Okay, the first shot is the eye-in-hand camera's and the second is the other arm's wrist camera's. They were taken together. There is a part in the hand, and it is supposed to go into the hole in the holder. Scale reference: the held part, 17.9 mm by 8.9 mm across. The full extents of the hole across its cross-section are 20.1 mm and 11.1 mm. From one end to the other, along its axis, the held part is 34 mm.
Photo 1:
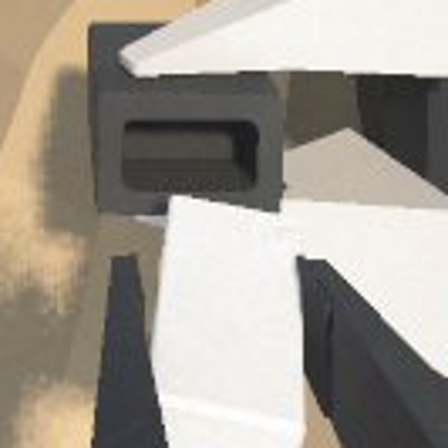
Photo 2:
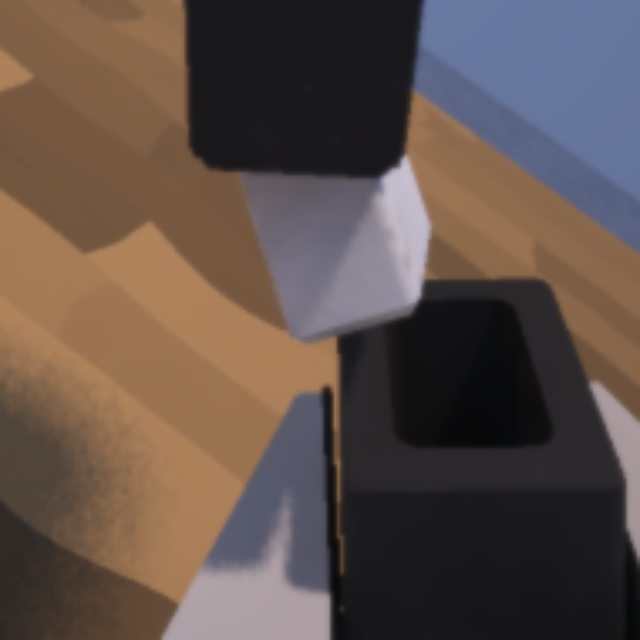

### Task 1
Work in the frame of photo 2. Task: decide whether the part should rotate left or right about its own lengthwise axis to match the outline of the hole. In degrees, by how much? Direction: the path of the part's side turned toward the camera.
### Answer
Right, 6 deg
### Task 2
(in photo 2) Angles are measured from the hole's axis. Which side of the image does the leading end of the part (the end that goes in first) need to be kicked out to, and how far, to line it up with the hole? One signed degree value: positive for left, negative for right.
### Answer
18°
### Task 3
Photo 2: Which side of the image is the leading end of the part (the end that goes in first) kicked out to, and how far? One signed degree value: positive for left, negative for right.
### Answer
-18°
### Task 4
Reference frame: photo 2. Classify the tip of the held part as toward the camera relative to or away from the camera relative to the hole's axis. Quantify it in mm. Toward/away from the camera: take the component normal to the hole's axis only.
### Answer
Toward, 5.2 mm
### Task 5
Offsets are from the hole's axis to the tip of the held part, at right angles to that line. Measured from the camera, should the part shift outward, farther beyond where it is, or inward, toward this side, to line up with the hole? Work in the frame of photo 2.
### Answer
Outward
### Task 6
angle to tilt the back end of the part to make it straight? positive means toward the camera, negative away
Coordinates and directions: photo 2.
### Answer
+10°
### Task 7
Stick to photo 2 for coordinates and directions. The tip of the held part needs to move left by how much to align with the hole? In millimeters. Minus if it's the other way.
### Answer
-6.5
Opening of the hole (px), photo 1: (189, 155)
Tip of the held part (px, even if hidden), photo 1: (230, 226)
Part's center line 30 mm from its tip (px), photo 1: (220, 408)
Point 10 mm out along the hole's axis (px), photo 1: (198, 182)
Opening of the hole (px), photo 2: (460, 364)
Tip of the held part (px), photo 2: (370, 286)
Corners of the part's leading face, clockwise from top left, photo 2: (336, 264), (424, 238), (412, 313), (306, 345)
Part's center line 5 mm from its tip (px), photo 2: (347, 218)
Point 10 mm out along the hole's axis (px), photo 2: (458, 239)
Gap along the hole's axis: 8.8 mm
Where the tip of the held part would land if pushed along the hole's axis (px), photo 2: (372, 402)
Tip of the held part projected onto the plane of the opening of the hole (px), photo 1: (221, 200)
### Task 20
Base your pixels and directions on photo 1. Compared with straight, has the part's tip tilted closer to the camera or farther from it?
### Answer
Closer to the camera.
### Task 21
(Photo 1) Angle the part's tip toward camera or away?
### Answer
away
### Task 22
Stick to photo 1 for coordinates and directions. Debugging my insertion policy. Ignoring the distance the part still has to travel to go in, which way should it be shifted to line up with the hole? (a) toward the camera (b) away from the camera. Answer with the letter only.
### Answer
a
